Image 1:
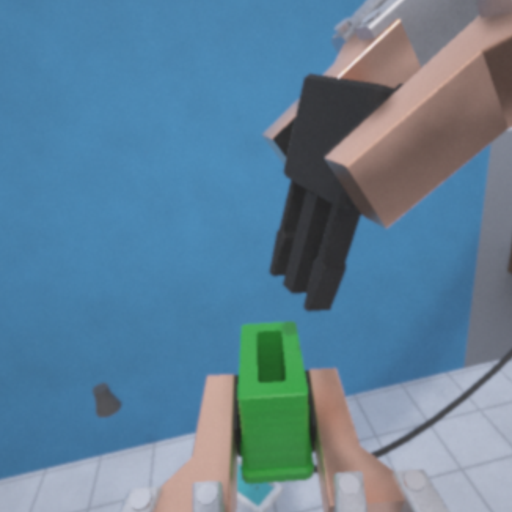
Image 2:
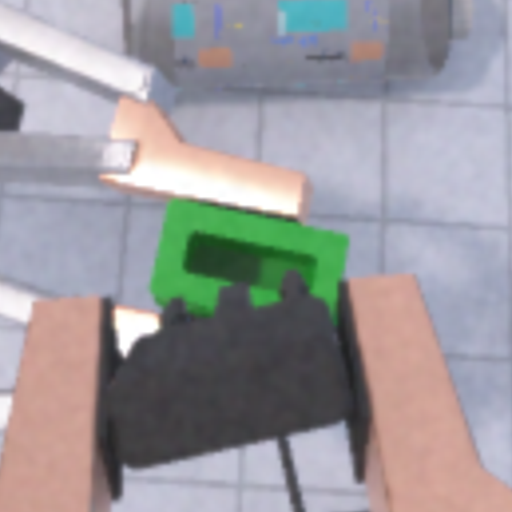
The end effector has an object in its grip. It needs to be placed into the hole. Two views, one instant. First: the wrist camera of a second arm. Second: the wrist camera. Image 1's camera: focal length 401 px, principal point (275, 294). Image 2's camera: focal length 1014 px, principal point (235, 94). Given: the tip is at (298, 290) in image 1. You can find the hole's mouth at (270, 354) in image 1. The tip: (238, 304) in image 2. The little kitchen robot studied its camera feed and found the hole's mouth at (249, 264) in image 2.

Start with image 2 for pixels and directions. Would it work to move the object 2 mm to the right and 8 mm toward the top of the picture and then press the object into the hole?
No. Swing the object's back end 15° toward the top of the picture, pivoting on its tip. Twist it 25° clockwise, as seen from its back end. Then make that move, and push it straight in.
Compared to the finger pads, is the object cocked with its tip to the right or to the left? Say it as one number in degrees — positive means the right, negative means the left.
+3
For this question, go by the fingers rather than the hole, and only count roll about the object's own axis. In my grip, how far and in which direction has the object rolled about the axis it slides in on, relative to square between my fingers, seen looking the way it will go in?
10° counterclockwise
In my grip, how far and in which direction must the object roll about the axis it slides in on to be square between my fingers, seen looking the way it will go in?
10° clockwise
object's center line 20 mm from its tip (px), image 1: (319, 212)
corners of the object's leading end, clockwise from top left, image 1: (268, 272), (290, 272), (331, 309), (307, 311)
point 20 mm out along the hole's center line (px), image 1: (266, 289)
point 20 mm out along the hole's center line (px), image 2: (251, 254)
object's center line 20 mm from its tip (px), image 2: (234, 339)
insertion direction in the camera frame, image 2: [0.00, 0.24, 0.97]
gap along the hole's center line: 19 mm
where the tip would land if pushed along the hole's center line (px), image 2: (238, 308)
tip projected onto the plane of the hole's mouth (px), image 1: (299, 353)
